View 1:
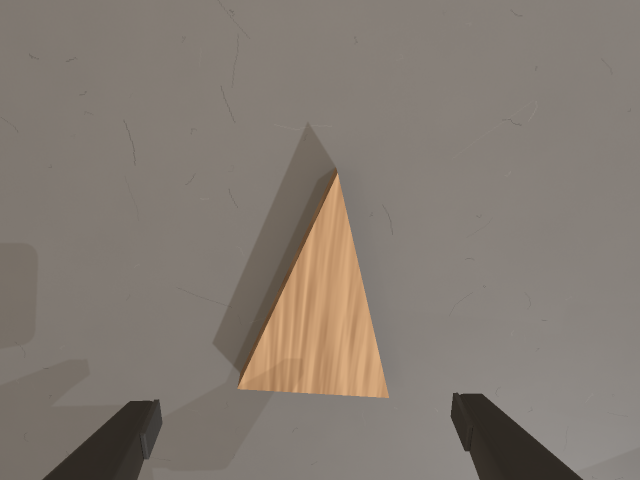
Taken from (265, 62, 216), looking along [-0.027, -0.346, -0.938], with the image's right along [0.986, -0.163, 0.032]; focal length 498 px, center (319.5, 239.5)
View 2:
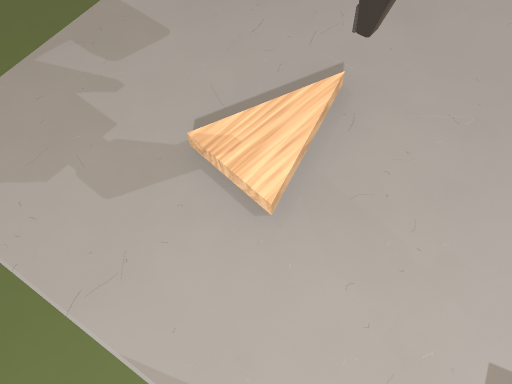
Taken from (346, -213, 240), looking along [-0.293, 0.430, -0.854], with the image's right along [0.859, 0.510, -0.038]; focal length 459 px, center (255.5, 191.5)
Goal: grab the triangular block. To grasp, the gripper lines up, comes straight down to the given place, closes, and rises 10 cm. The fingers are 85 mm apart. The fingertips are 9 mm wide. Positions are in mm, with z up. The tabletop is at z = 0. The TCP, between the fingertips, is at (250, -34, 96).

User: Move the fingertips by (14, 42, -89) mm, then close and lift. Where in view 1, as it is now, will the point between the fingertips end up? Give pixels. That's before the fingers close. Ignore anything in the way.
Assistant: (320, 187)

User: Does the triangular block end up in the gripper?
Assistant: Yes
